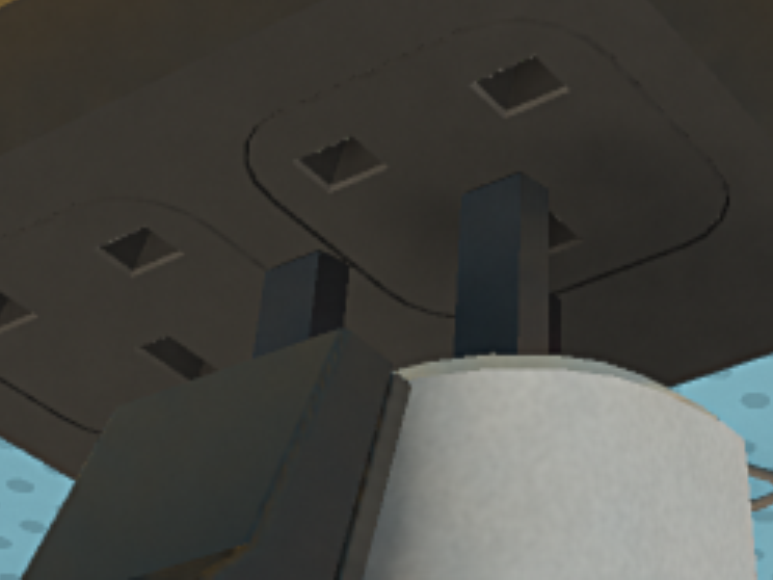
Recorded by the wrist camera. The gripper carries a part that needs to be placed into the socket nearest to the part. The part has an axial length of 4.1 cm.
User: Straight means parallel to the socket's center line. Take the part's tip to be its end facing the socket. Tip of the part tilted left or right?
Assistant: Left
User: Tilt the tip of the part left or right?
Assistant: Right
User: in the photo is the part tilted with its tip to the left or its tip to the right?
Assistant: left
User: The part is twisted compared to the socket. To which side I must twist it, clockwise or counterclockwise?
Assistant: Counterclockwise
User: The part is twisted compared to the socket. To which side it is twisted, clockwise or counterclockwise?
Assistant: Clockwise
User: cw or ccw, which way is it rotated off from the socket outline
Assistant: cw
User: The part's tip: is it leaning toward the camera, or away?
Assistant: toward
